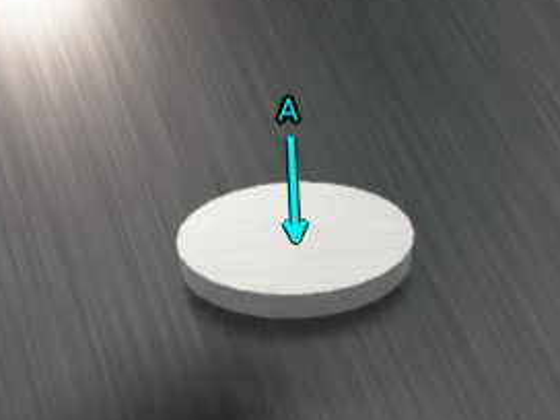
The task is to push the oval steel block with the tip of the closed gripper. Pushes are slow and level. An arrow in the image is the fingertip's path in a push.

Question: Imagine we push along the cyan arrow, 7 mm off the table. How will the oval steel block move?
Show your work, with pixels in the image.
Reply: The push goes from (290, 138) to (295, 239).
In the image, it goes mostly down.
The center of mass is at (295, 249).
The push's line passes through the center of mass.
Pushing down, through the center of mass, slides it with almost no turn.
Answer: It slides along with almost no turn.
